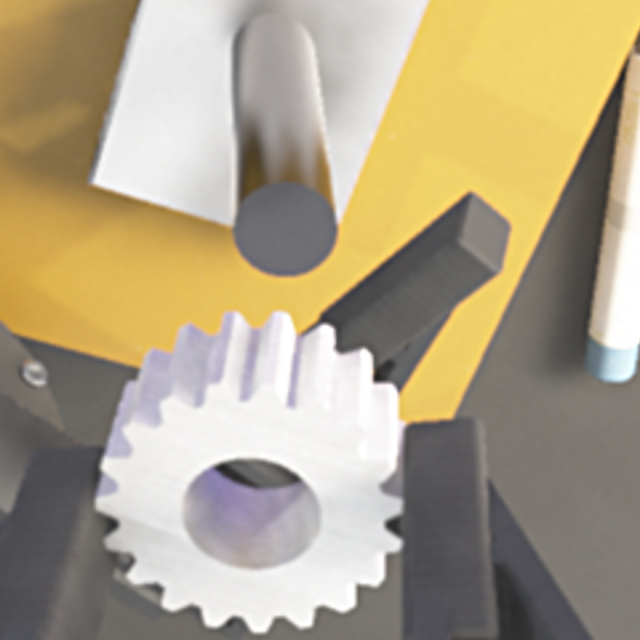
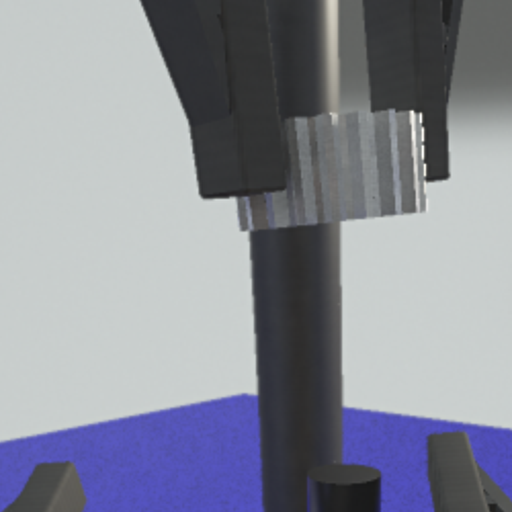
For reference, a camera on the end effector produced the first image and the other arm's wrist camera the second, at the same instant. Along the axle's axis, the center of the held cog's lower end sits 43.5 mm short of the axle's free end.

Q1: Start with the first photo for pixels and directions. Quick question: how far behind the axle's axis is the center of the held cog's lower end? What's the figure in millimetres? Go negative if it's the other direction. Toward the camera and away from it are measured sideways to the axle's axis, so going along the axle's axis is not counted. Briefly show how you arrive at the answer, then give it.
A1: The first photo: leading end at [263, 436], axle at [285, 230]
The second photo: leading end at [332, 221], axle at [344, 473]
Let g be the gap along the axis, d the offset away from the first photo's camera, and s the offset to the right in the first photo
s ≈ -4.0 mm
In the first photo it looks 21.4 mm out along the axis: 0.45 g + 0.89 d + 0.02 s = 21.4
In the second photo it looks 40.7 mm out along the axis: 0.96 g - 0.21 d + 0.18 s = 40.7
Solving: g = 43.6 mm, d = 2.1 mm
So: 2.1
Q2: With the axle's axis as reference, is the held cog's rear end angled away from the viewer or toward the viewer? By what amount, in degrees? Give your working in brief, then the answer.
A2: If it were straight, the held cog would be seen about 34° from end-on
It's seen about 34° from end-on
Its rear end leans 34 - 34 = 0°
So: 0°
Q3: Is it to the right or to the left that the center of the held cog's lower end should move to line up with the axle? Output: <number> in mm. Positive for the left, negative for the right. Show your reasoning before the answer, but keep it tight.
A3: Leading end at [263, 436], axle at [285, 230]
Gap along the axis ≈ 43.5 mm
Pushed straight on, it lands at [255, 247]
Its miss has a component of 30.6 px to the left
Scale that way ≈ 7.75 px/mm
Offset = 30.6 / 7.75 = 3.9 mm
So: -3.9
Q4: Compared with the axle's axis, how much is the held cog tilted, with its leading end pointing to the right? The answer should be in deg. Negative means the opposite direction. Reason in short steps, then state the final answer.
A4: Leading end at [263, 436]
10 mm back along its center line: [254, 491]
If it were straight, that would be at [265, 492]
The difference has a component of 10.1 px to the left
At about 9.98 px/mm, that's 10.1 / 9.98 = 1.0 mm
Its rear end leans asin(1.0 / 10) = 6° that way, so its leading end points to the right
So: 6
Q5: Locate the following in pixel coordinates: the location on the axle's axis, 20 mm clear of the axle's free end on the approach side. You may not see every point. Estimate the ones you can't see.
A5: [291, 307]
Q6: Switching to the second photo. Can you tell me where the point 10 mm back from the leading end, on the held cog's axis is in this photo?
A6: [326, 155]
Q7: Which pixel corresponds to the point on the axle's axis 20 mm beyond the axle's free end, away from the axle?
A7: [343, 363]
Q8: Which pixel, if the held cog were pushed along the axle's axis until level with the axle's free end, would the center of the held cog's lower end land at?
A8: [335, 480]
